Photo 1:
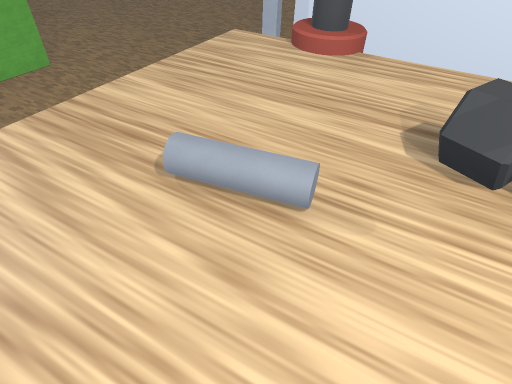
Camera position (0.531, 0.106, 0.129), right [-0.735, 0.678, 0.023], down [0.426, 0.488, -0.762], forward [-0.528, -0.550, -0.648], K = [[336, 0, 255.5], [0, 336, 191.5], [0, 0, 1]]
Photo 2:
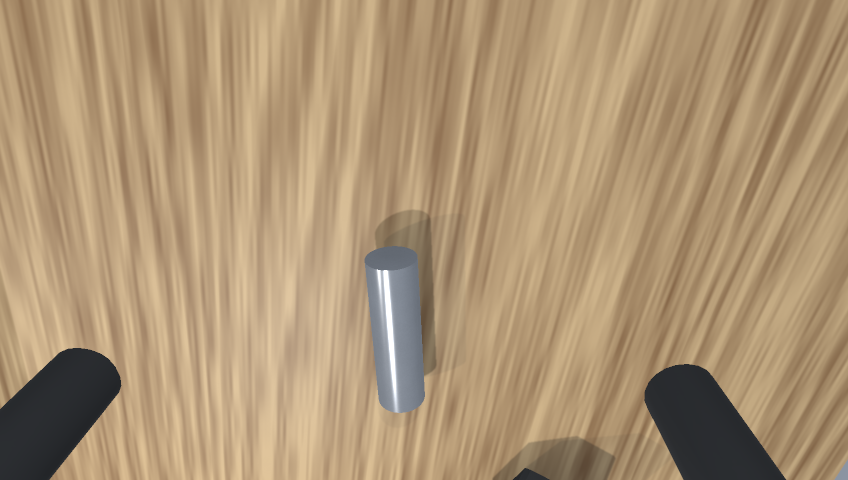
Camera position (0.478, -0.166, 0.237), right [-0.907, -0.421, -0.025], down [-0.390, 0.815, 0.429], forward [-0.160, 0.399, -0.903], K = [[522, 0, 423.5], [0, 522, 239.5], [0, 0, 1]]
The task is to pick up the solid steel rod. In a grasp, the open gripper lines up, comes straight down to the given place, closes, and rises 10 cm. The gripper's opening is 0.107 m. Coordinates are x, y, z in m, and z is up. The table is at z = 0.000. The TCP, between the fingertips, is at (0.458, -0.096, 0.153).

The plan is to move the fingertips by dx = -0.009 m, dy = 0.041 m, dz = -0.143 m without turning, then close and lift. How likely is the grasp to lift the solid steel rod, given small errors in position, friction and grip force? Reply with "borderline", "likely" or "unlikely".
unlikely

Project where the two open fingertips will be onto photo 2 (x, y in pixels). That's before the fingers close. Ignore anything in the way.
(284, 246) and (503, 251)

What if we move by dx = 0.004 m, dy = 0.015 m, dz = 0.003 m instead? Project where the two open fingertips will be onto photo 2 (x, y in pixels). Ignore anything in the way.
(80, 425) and (588, 440)

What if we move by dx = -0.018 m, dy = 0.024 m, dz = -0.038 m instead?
(237, 367) and (598, 376)

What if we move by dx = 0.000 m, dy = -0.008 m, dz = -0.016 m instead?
(168, 301) and (638, 313)

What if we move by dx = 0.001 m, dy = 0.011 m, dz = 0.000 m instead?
(108, 407) and (606, 421)
